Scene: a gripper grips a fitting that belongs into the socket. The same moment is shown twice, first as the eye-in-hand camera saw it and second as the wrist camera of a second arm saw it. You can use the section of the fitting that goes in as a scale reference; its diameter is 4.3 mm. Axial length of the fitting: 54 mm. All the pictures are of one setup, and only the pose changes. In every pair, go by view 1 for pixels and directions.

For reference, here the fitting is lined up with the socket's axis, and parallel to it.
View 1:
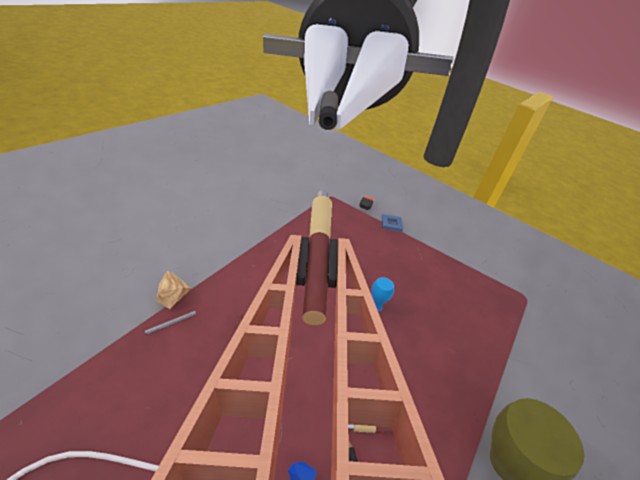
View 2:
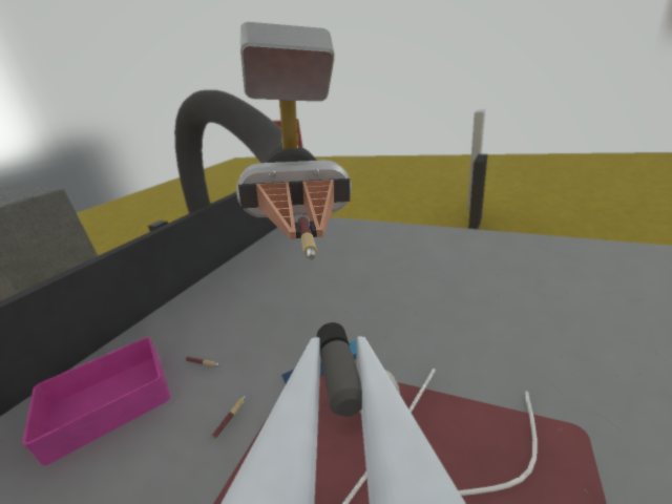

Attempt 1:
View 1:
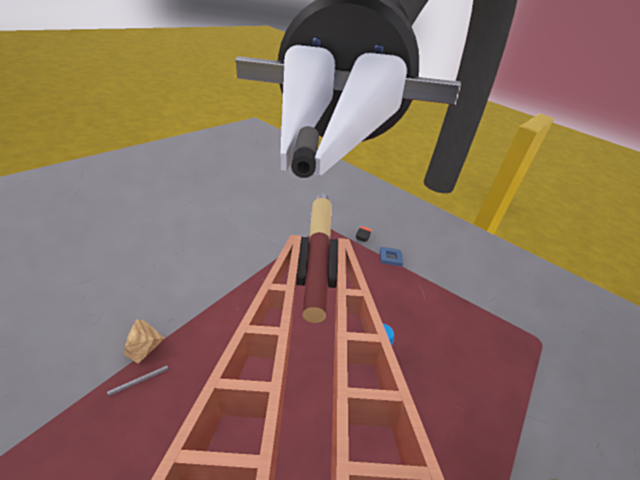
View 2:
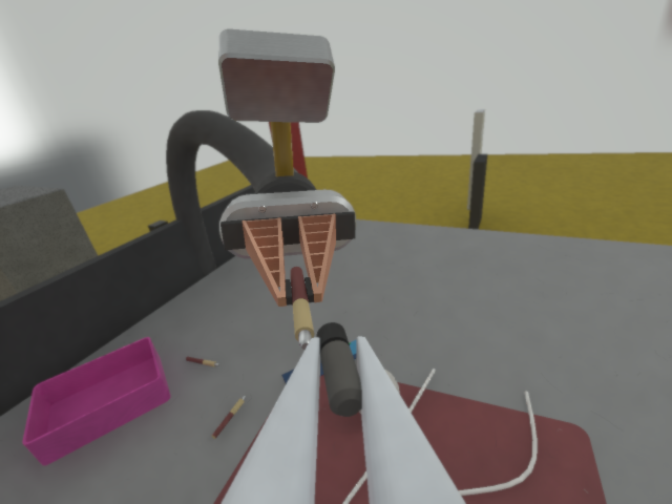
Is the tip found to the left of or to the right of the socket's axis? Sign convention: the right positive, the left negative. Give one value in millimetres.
8.0
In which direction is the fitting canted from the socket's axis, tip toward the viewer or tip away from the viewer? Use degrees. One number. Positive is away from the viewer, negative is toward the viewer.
0
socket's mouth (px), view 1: (303, 167)
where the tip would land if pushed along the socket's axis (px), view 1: (323, 188)

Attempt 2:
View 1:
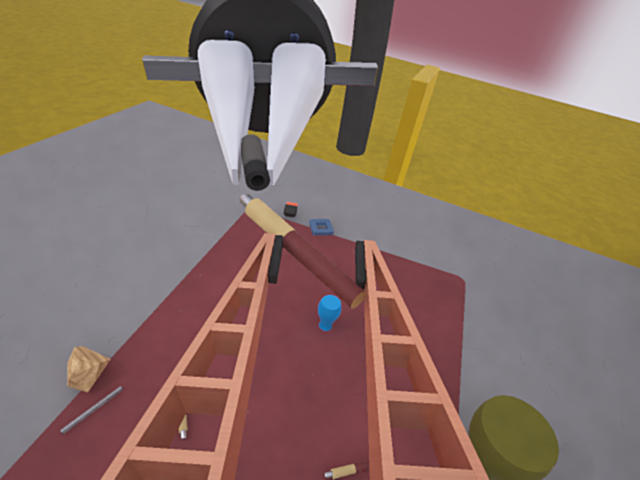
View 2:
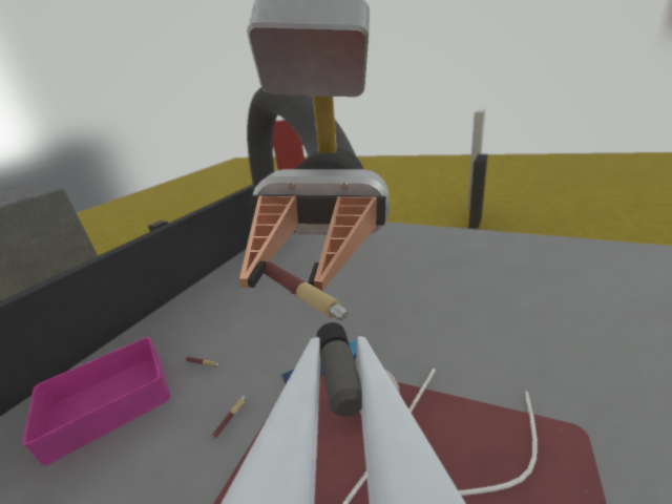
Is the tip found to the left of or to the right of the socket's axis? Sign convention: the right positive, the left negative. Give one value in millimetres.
-6.0
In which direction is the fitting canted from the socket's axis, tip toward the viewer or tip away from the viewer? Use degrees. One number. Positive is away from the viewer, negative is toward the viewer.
-5
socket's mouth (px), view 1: (257, 180)
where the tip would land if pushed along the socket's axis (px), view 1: (240, 182)

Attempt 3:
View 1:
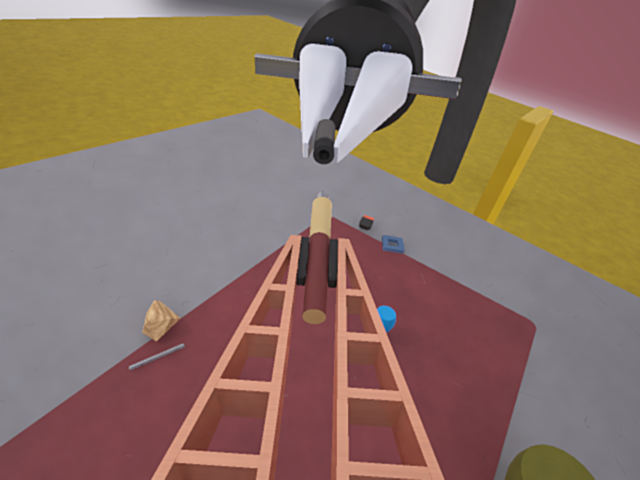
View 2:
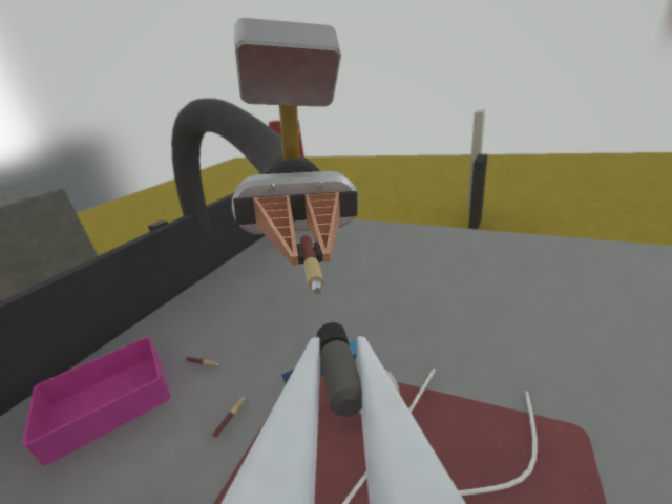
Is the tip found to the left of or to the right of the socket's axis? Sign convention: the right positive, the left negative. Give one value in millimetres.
0.8
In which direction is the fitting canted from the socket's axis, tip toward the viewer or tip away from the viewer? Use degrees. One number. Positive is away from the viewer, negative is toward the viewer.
0
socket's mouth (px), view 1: (323, 155)
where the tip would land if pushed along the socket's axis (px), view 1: (325, 156)

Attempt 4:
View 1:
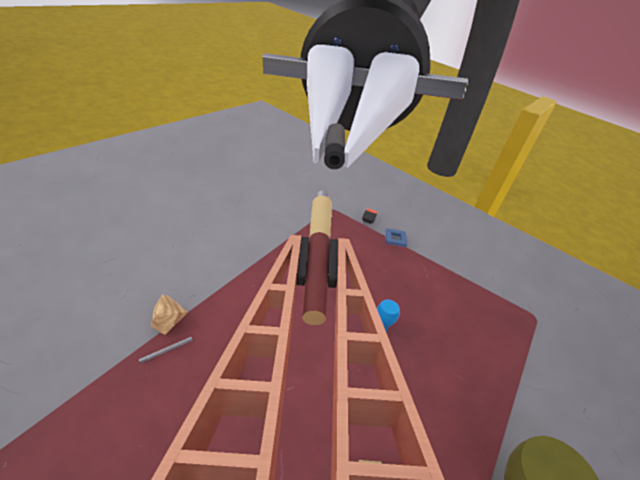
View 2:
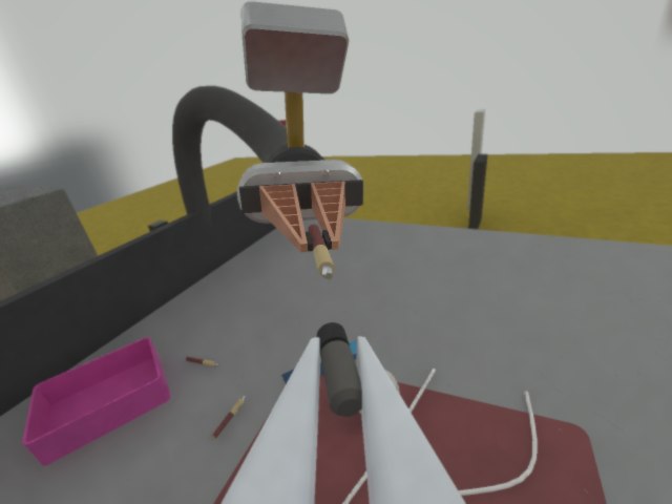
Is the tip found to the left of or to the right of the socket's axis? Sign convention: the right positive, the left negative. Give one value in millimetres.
-3.7
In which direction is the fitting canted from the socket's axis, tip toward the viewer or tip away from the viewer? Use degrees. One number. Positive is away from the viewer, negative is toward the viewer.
0
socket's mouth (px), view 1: (334, 160)
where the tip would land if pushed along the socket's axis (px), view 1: (325, 151)

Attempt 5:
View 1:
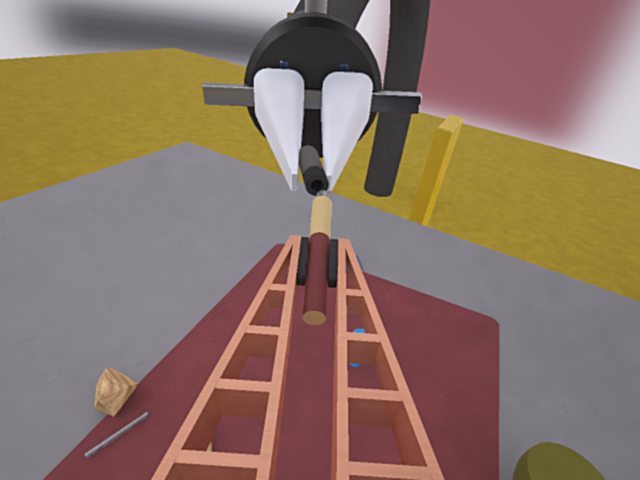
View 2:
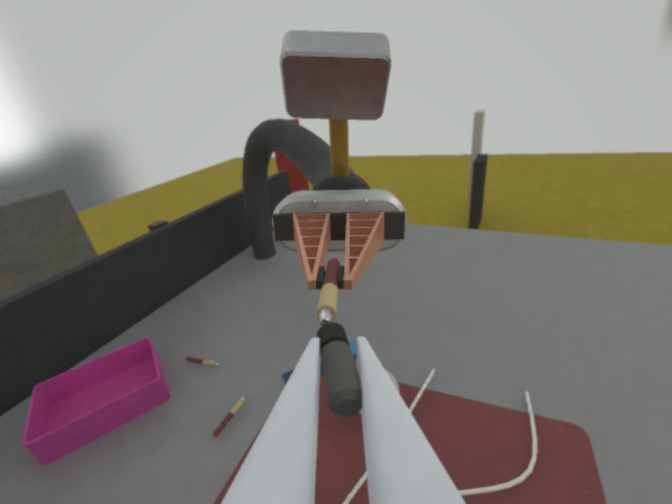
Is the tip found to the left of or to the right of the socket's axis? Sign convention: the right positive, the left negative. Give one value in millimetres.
1.0
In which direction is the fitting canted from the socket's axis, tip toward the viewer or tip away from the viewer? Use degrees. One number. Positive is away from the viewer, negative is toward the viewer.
-1
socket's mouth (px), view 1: (317, 185)
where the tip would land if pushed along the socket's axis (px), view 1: (320, 185)
